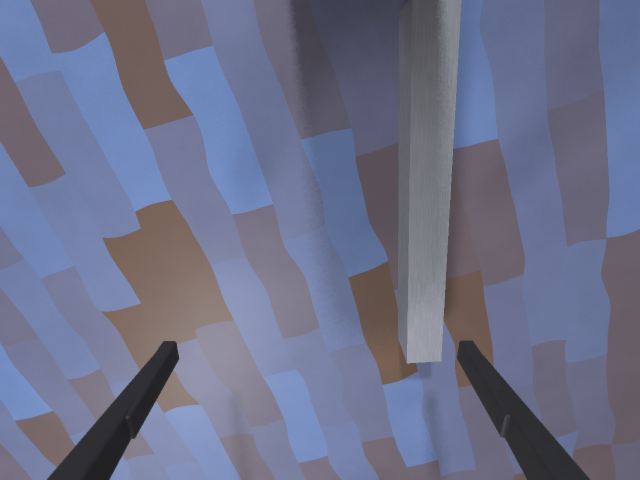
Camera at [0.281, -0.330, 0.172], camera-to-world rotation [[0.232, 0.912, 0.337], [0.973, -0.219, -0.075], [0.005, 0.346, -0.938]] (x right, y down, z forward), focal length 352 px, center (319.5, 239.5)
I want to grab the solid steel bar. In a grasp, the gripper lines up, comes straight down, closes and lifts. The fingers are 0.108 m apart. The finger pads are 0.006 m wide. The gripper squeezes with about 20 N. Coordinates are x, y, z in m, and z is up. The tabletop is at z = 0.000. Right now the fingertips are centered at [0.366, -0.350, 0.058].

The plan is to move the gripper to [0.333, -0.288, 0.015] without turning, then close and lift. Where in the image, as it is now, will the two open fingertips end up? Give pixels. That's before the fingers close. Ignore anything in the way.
[315, 205] and [551, 205]

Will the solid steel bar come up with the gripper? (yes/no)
yes

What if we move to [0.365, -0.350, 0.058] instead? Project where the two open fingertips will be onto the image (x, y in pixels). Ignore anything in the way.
[177, 348] and [457, 347]

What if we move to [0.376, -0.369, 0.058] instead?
[142, 381] and [412, 380]

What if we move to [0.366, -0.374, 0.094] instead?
[54, 444] and [419, 442]

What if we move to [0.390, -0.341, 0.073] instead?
[209, 424] and [502, 423]

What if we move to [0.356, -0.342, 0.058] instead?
[189, 324] and [476, 324]

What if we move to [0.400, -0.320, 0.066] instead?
[273, 418] and [549, 417]

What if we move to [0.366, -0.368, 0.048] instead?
[147, 342] and [405, 341]

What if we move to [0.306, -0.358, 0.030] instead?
[130, 189] and [397, 189]
